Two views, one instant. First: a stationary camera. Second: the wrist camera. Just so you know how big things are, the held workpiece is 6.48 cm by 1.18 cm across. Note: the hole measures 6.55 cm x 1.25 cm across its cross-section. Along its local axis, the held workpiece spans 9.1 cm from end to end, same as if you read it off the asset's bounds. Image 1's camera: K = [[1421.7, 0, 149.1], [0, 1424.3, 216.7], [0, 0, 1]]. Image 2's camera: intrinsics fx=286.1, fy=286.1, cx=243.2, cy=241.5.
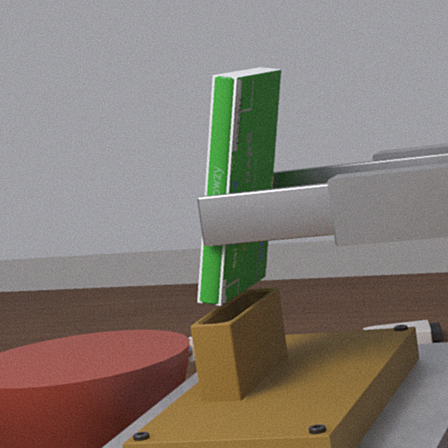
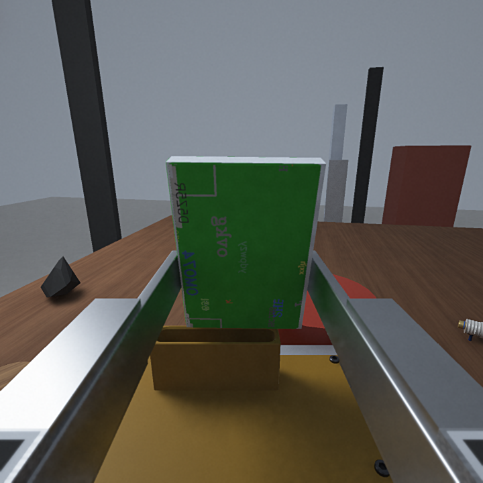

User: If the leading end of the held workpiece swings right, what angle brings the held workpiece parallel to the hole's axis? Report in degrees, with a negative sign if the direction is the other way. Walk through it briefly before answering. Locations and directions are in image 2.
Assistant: Leading end at [243, 321]
50 mm back along its center line: [243, 245]
If it were straight, that would be at [243, 237]
The difference has a component of 0.4 px left
At about 1.99 px/mm, that's 0.4 / 1.99 = 0.2 mm
Its tail end leans asin(0.2 / 50) = 0° that way
Answer: 0
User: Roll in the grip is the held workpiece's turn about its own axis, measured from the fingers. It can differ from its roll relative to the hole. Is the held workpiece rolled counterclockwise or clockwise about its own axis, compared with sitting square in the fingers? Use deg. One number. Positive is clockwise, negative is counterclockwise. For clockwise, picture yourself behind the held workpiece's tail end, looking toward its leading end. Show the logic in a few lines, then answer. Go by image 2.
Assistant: Across its leading end, its midline runs from [187, 320] to [299, 322]
Square in the fingers, that would run from [187, 321] to [299, 321]
So it's rolled about 1° clockwise
Answer: 1
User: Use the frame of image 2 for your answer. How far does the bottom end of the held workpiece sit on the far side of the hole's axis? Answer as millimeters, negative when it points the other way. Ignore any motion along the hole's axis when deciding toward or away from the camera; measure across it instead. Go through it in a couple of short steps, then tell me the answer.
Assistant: Image 2: leading end at [243, 321], hole at [215, 334]
Image 1: leading end at [232, 288], hole at [236, 305]
Let g be the gap along the axis, d the offset away from image 2's camera, and s the offset to the right in image 2
s ≈ 15.4 mm
In image 2 it looks 5.9 mm out along the axis: 0.82 g + 0.57 d - 0.03 s = 5.9
In image 1 it looks -0.6 mm across the axis (right is positive): -0.96 d + 0.27 s = -0.6
Solving: g = 4.3 mm, d = 5.0 mm
Answer: 5.0
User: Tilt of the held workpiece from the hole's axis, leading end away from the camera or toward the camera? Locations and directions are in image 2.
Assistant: away
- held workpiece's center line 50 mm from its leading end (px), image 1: [241, 171]
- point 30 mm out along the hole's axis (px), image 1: [226, 233]
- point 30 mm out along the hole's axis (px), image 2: [214, 284]
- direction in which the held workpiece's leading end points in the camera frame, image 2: [-0.01, 0.87, 0.49]
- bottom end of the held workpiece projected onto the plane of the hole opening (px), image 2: [243, 327]
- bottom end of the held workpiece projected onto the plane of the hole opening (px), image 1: [234, 298]
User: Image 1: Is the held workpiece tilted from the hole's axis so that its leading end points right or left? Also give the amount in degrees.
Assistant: left, 12 deg
